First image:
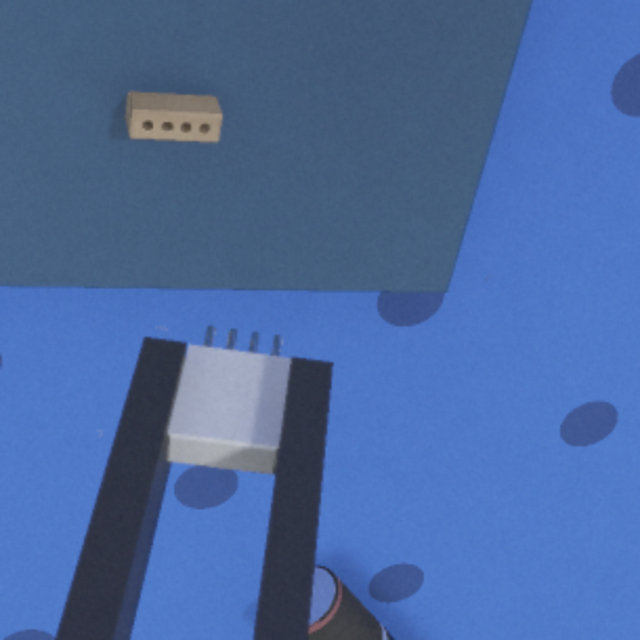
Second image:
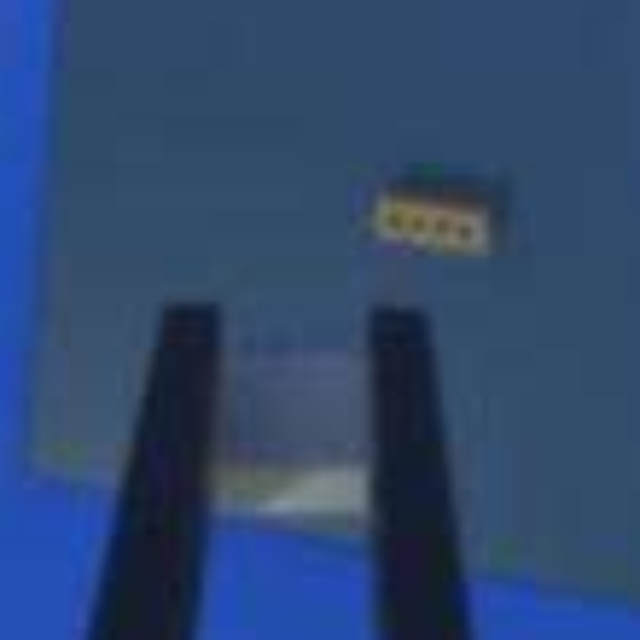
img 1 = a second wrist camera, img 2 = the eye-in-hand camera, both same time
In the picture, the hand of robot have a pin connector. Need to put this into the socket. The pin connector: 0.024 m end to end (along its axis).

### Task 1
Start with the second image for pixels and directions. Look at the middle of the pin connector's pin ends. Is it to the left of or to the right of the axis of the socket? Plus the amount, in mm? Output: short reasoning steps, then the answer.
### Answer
Tip at [296, 339], socket at [429, 225]
Gap along the axis ≈ 43.2 mm
Pushed straight in, it lands at [418, 224]
Its miss has a component of 10.4 px to the left
Scale that way ≈ 9.12 px/mm
Offset = 10.4 / 9.12 = 1.1 mm
So: Left, 1.1 mm
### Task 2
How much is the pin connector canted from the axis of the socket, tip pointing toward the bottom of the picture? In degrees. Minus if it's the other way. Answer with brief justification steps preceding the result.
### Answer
Tip at [296, 339]
20 mm back along its center line: [291, 461]
If it were straight, that would be at [211, 419]
The difference has a component of 38.6 px toward the bottom of the picture
At about 13.89 px/mm, that's 38.6 / 13.89 = 2.8 mm
Its tail end leans asin(2.8 / 20) = 8° that way, so its tip points toward the top of the picture
So: -8
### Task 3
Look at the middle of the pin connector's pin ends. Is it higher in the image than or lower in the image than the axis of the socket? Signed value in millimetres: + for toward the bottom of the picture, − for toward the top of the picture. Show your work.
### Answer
Tip at [296, 339], socket at [429, 225]
Gap along the axis ≈ 43.2 mm
Pushed straight in, it lands at [418, 224]
Its miss has a component of 0.9 px toward the top of the picture
Scale that way ≈ 9.29 px/mm
Offset = 0.9 / 9.29 = 0.1 mm
So: -0.1
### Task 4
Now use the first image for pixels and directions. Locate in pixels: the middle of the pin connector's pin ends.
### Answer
[244, 333]
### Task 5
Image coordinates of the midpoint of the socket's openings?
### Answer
[176, 127]
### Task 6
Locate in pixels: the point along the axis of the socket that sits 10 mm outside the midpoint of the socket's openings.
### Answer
[188, 169]
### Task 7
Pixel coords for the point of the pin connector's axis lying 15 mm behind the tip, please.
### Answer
[231, 406]
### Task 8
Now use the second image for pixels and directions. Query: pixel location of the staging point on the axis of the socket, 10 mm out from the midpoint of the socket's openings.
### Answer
[406, 247]
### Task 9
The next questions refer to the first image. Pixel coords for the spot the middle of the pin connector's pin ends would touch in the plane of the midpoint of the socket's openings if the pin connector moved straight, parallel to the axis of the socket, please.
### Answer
[185, 128]
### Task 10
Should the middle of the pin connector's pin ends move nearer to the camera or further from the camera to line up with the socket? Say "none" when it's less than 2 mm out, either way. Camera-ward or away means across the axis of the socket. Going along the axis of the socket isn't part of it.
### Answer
none
